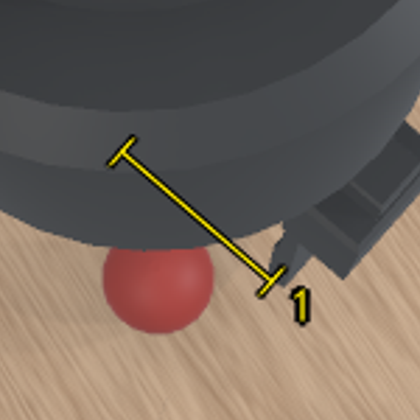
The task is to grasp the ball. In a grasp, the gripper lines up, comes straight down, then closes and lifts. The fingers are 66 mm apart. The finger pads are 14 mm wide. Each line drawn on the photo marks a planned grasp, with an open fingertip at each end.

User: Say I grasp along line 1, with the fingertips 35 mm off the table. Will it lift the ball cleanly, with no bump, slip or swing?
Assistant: No.
